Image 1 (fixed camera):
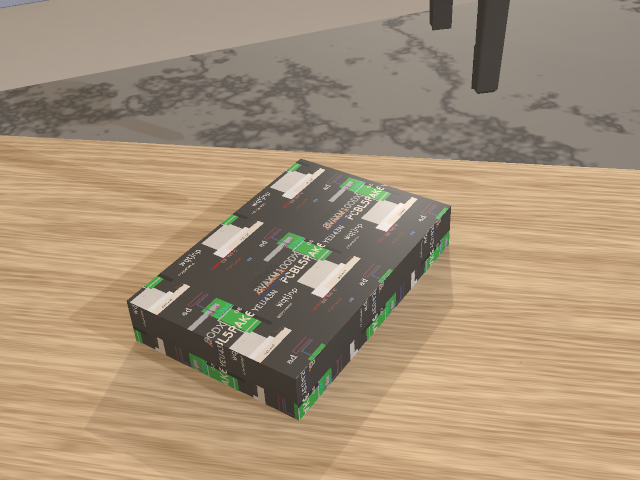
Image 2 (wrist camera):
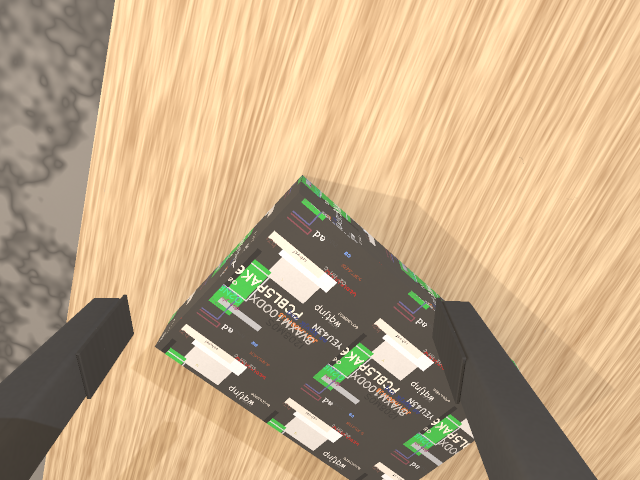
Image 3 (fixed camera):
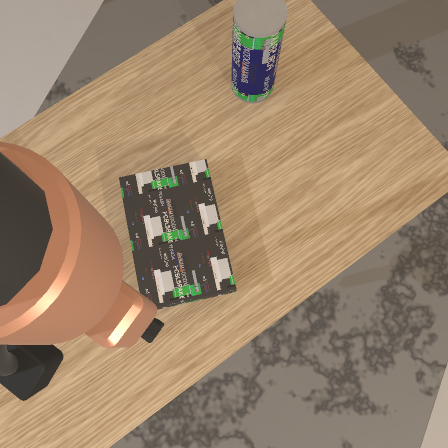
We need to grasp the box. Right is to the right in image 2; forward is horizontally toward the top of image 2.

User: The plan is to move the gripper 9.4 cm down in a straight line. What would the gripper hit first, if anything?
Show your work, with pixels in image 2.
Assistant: Path of the gripper's tip: [281, 316] to [303, 190]
Height above the table: 11.7 cm to 2.3 cm
Nothing is in the way.
Answer: Nothing
